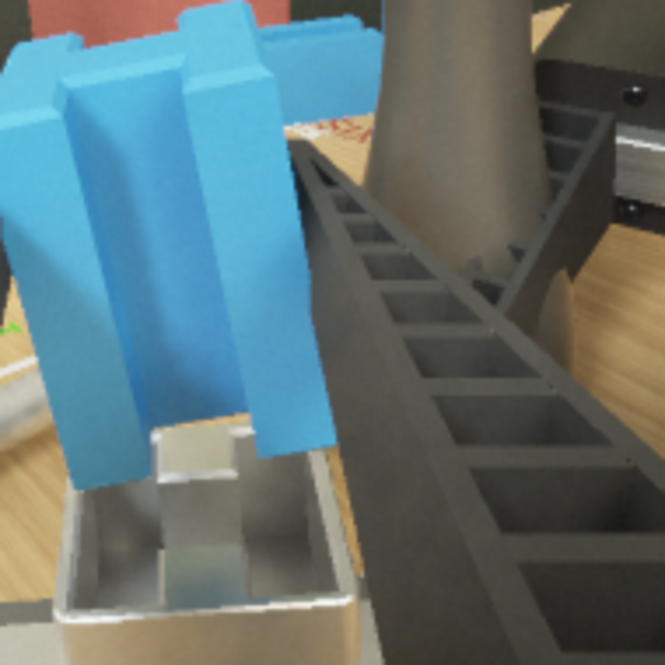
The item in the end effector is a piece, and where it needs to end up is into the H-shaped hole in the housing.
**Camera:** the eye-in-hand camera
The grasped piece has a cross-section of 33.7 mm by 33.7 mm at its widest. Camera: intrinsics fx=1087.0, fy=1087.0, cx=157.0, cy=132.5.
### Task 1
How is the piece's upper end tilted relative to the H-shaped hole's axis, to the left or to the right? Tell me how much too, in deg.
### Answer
left, 7°
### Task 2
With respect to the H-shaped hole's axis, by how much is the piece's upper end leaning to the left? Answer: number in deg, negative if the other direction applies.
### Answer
7
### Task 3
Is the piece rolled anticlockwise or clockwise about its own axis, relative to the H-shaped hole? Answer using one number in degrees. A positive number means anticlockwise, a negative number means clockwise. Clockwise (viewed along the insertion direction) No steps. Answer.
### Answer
-1
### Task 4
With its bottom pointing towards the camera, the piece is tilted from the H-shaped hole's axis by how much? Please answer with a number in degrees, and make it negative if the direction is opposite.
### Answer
0
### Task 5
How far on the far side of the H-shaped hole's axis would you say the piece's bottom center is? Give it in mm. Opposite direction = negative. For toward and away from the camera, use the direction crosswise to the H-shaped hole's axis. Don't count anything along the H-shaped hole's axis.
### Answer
0.0
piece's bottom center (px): [202, 397]
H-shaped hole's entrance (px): [199, 507]
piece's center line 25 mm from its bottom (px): [166, 238]
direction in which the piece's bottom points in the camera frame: [0.20, 0.92, 0.33]
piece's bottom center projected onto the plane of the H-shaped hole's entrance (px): [210, 506]
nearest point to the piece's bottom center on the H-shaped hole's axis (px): [190, 398]
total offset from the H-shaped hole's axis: 1.6 mm
